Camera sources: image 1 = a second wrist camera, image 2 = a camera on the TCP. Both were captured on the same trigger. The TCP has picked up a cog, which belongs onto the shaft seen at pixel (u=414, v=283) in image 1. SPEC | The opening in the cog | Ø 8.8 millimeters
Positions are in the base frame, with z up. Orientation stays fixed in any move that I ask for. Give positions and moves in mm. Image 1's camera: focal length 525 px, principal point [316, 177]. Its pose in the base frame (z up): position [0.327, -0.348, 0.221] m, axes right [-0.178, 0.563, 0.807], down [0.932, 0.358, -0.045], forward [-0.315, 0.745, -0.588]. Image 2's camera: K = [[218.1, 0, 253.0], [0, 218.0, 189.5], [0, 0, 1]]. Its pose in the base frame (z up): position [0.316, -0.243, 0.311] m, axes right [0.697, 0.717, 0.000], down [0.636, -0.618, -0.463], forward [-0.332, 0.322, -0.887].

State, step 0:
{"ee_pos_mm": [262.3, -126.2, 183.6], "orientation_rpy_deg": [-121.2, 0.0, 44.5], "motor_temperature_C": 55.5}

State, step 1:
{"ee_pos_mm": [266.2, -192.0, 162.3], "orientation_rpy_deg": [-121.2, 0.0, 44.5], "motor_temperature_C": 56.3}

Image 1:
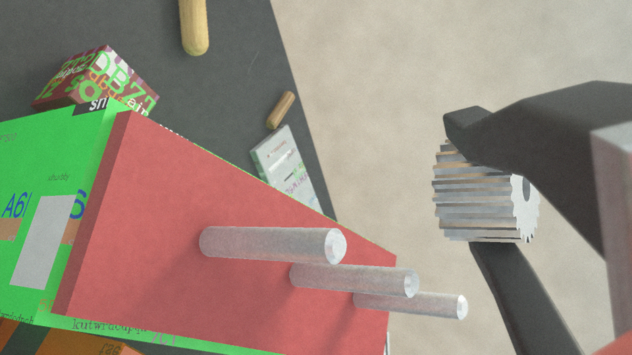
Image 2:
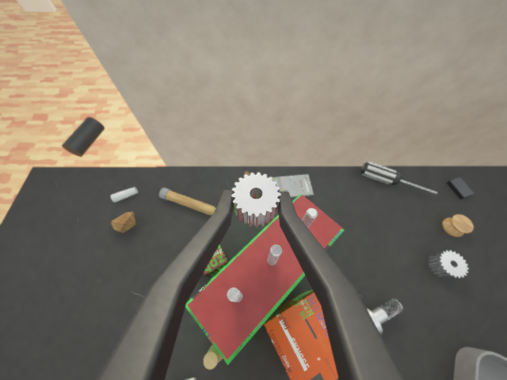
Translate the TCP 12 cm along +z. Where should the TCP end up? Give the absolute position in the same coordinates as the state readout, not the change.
[266.2, -192.0, 282.3]

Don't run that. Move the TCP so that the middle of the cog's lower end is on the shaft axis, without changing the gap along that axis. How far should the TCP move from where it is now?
[33.2, -12.0, 0.0]

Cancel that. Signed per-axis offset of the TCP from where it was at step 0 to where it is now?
[3.9, -65.8, -21.3]
